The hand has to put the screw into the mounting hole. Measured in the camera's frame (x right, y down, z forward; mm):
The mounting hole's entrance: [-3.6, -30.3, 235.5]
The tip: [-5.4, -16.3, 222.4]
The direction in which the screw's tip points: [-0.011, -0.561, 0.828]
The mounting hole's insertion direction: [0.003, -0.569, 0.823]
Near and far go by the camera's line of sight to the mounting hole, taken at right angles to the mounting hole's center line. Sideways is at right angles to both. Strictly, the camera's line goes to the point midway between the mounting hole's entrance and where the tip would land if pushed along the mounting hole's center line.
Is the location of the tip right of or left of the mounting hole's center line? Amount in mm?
1.5 mm left

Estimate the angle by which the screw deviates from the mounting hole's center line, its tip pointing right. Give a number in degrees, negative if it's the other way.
-1

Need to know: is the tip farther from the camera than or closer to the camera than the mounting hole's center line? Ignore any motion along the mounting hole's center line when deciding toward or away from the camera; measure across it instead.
farther
